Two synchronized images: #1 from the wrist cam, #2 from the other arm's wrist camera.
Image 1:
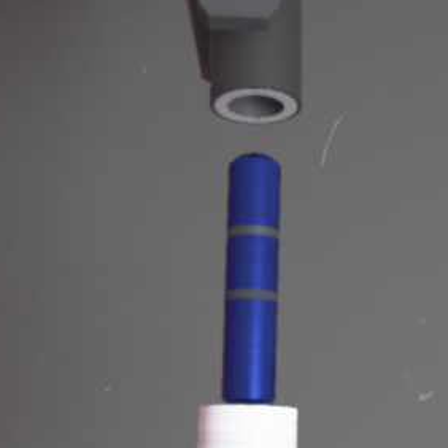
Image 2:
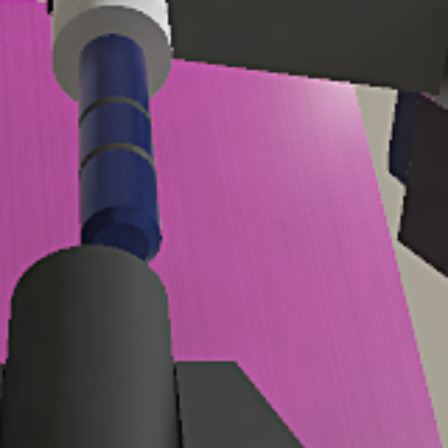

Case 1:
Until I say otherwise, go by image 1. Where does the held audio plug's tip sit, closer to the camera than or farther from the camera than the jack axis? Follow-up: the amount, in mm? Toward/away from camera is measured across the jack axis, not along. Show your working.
Image 1: tip at (255, 159), jack at (255, 106)
Image 2: tip at (120, 247), jack at (89, 309)
Let g be the gap along the axis, d the offset away from image 1's camera, and s the offset to the right in image 1
s ≈ 0.0 mm
In image 1 it looks 6.1 mm out along the axis: 0.92 g + 0.39 d = 6.1
In image 2 it looks 2.4 mm across the axis (right is positive): -1.0 d + 0.05 s = 2.4
Solving: g = 7.6 mm, d = -2.4 mm
Final answer: closer, 2.4 mm
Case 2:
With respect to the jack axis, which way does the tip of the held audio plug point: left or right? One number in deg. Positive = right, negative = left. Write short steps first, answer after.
Tip at (255, 159)
30 mm back along its center line: (248, 408)
If it were straight, that would be at (252, 408)
The difference has a component of 4.2 px left
At about 8.57 px/mm, that's 4.2 / 8.57 = 0.5 mm
Its rear end leans asin(0.5 / 30) = 1° that way, so its tip points right
Final answer: 1
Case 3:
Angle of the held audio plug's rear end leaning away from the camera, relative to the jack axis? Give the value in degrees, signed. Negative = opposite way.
0
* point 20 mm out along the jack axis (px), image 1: (254, 264)
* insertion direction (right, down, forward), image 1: [0.01, -0.99, 0.11]
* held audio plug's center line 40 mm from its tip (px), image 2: (109, 11)
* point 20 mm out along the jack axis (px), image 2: (89, 156)
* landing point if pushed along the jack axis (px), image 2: (123, 311)
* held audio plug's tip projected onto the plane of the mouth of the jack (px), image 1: (255, 98)
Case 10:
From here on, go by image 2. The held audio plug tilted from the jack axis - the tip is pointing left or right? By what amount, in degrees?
right, 1°
